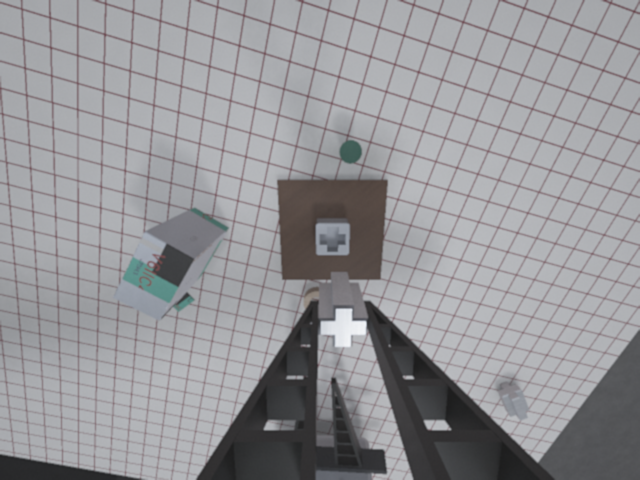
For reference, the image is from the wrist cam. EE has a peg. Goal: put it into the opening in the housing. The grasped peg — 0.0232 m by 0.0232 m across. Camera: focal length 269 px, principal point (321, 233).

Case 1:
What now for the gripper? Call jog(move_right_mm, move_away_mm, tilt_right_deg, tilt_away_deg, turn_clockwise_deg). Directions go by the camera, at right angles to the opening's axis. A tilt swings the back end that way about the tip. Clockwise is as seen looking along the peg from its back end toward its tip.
jog(0.1, -0.1, 0, 0, 0)
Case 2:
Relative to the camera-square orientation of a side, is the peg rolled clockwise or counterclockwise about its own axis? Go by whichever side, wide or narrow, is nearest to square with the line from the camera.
Clockwise
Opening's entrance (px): (332, 239)
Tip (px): (338, 288)
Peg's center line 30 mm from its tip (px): (342, 319)
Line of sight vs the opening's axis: 19 deg
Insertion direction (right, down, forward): [0.00, -0.31, 0.95]
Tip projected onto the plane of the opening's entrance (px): (332, 239)
